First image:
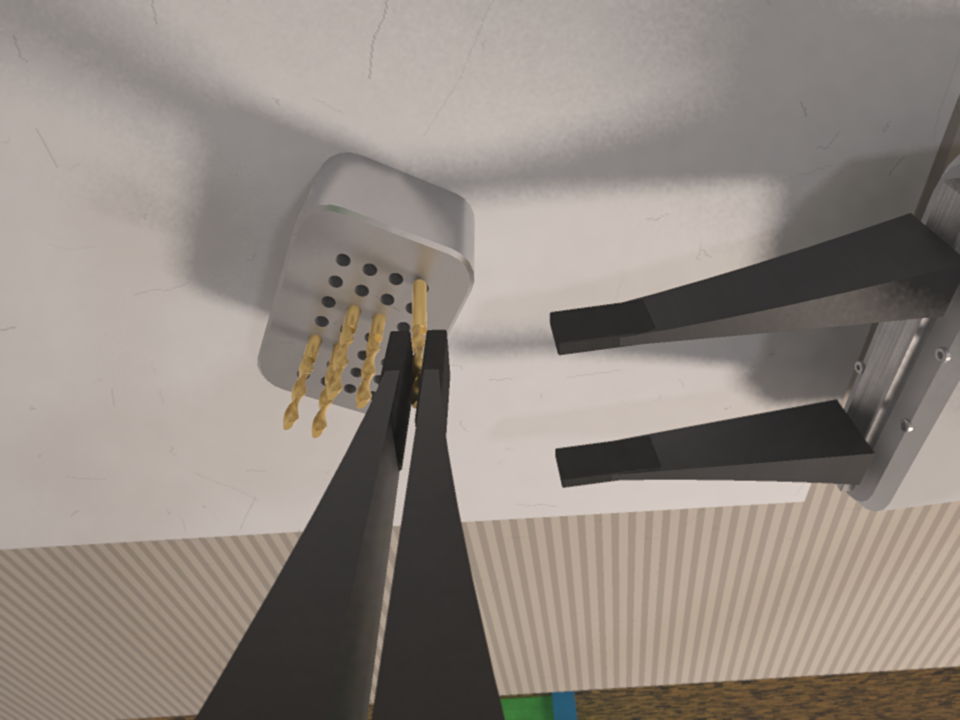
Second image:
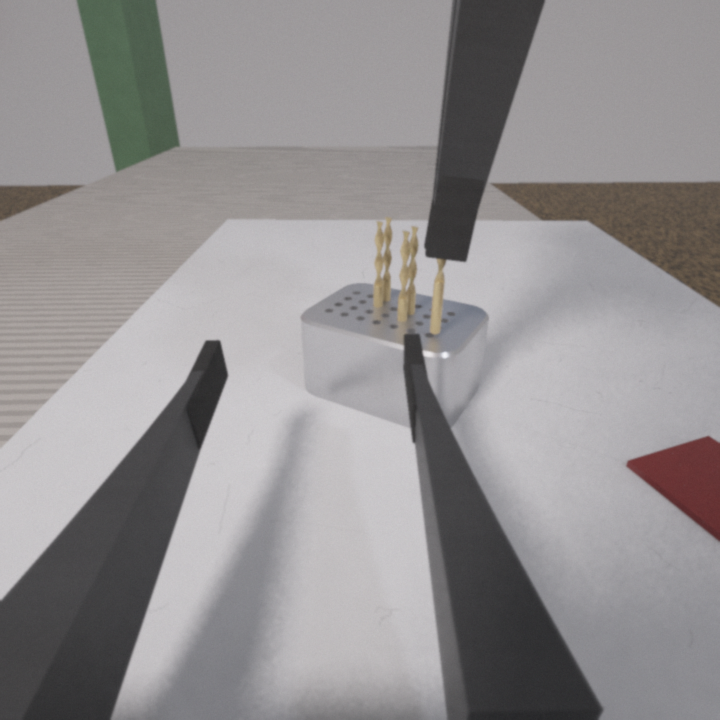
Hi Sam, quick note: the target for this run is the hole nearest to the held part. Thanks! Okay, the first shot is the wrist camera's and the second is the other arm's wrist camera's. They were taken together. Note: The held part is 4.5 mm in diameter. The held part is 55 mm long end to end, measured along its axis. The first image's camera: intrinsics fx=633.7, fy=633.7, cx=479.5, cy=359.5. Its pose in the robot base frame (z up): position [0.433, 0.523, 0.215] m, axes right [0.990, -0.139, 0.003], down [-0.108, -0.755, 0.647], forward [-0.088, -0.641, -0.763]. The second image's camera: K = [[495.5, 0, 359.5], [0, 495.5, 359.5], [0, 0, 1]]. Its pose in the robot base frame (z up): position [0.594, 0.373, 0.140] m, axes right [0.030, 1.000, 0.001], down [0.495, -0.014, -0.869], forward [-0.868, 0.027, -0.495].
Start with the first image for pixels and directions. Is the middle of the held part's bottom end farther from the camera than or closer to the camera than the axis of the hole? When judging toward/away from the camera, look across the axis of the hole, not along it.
Closer

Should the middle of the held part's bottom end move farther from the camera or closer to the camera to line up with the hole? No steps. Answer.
Farther

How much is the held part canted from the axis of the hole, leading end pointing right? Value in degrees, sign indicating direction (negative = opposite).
-3.8

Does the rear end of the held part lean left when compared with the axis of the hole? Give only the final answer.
No

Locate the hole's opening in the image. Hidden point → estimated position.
(421, 288)

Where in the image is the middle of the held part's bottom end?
(419, 284)

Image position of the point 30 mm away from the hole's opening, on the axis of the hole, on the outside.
(414, 345)

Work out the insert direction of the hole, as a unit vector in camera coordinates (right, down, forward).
[0.00, -0.65, 0.76]

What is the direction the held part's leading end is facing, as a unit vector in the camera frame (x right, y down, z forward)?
[-0.07, -0.64, 0.76]

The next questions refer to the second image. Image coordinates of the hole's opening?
(429, 335)

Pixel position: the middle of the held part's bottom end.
(434, 332)

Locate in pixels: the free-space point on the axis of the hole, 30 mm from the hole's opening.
(434, 270)

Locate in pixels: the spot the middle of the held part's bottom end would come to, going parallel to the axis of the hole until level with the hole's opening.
(434, 335)

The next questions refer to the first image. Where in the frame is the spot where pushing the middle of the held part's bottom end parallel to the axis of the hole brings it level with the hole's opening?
(419, 282)
